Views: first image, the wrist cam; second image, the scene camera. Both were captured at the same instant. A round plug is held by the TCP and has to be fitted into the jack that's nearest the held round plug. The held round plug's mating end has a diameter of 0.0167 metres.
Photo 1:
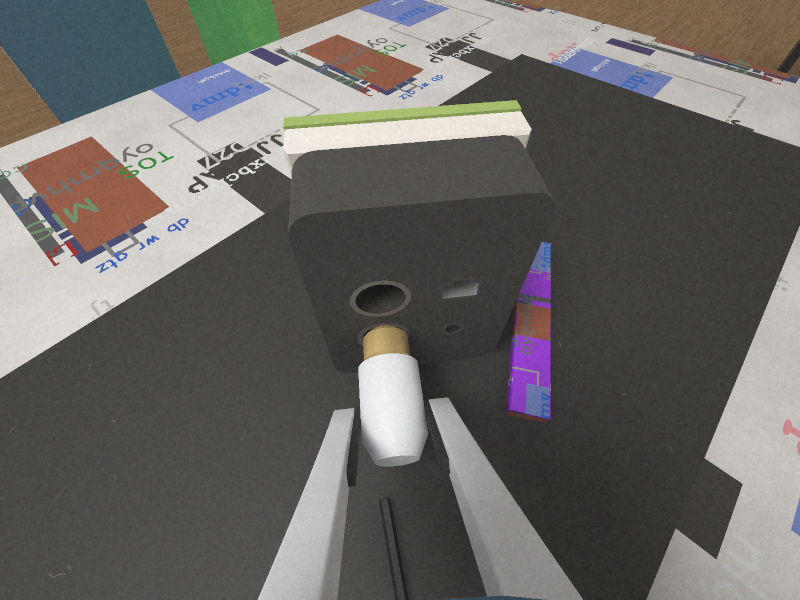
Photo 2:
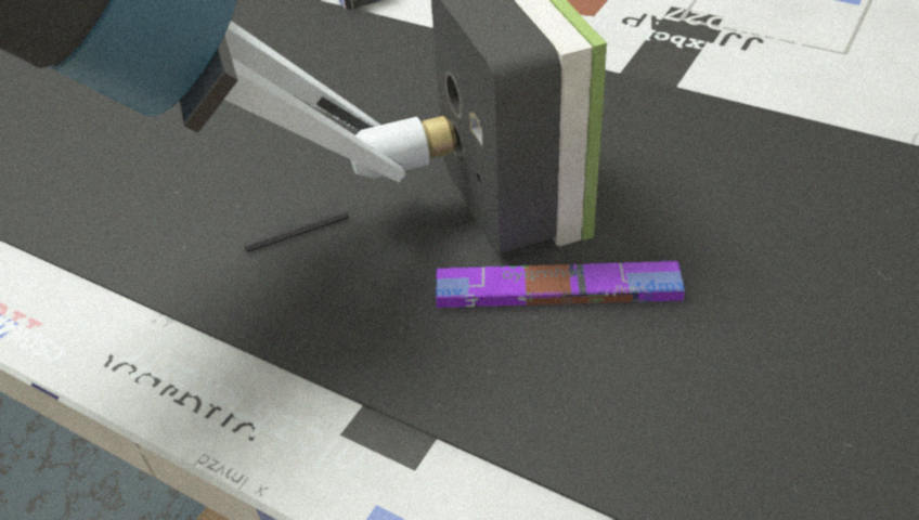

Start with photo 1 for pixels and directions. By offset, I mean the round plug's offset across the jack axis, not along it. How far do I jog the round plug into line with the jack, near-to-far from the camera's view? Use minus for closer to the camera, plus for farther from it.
+6 mm
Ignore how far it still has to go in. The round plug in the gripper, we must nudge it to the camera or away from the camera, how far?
Away from the camera, 6 mm.
